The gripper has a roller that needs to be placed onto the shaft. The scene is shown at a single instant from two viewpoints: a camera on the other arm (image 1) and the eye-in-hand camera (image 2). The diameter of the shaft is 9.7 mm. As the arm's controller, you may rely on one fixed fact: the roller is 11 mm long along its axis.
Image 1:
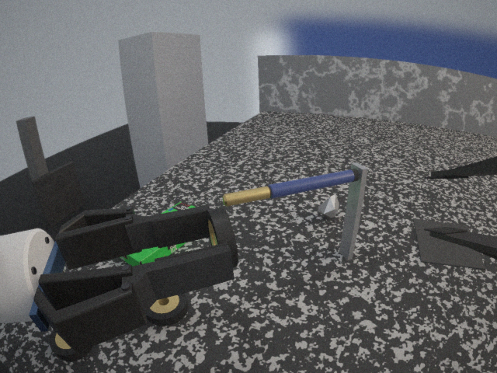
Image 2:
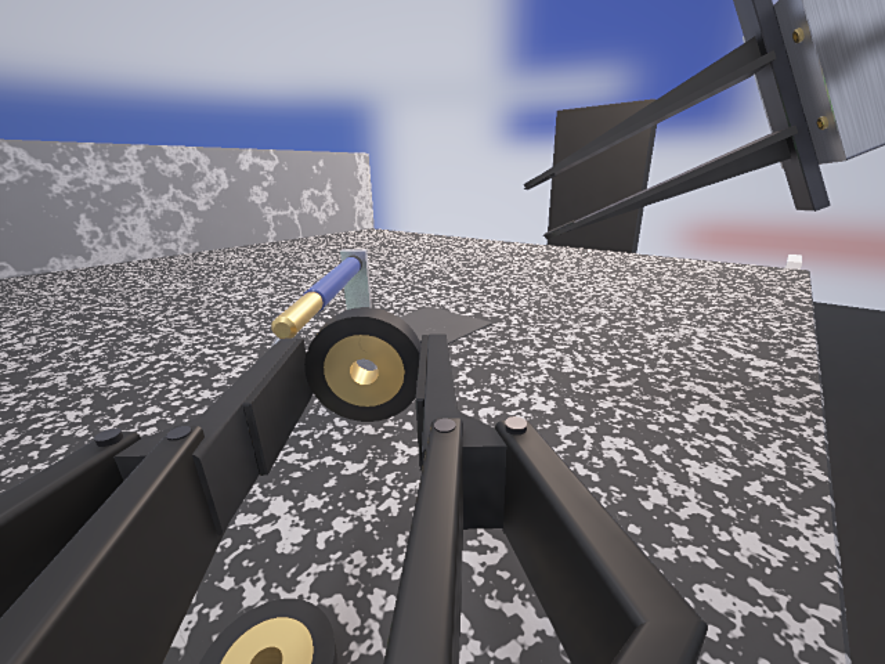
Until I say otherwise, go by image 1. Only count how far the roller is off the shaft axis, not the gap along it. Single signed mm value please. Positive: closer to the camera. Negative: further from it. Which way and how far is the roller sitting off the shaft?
23.0

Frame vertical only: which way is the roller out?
Toward the bottom

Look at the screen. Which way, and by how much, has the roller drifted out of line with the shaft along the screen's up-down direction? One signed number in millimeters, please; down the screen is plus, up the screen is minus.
+26.2 mm
